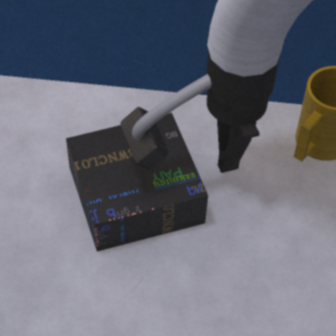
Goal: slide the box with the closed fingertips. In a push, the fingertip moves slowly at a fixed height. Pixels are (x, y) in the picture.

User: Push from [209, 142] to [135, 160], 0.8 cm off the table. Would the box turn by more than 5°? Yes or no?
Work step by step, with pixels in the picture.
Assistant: In the picture, it goes mostly left.
The center of mass is at [135, 180]. Projected to the push's height, it's at [135, 190].
The push's line passes above the center of mass.
Pushing left, above the center of mass, turns it counterclockwise.
Answer: Yes
